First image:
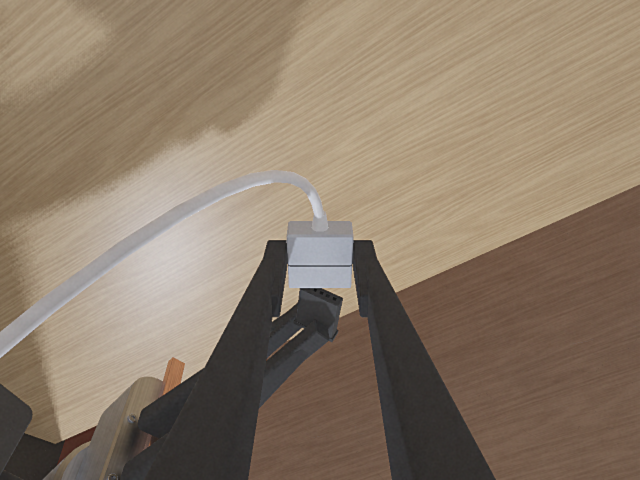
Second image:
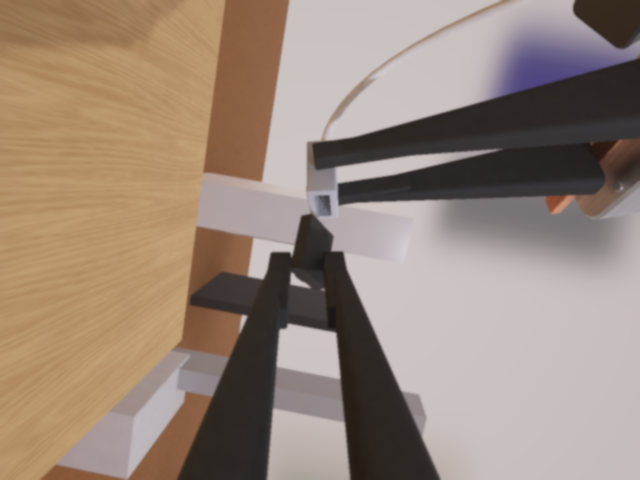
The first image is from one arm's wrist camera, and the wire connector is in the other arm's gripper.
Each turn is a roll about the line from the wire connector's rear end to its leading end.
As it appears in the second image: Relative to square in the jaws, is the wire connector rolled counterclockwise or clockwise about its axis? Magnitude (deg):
counterclockwise, 31.4°

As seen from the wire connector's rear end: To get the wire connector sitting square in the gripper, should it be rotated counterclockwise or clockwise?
clockwise

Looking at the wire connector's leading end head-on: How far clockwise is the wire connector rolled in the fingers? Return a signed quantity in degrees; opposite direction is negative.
31.4
